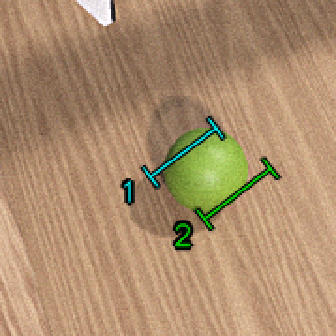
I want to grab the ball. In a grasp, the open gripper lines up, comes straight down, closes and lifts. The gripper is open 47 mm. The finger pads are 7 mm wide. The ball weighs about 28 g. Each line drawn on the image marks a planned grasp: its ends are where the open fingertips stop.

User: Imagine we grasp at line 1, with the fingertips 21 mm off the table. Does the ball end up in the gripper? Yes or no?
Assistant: No
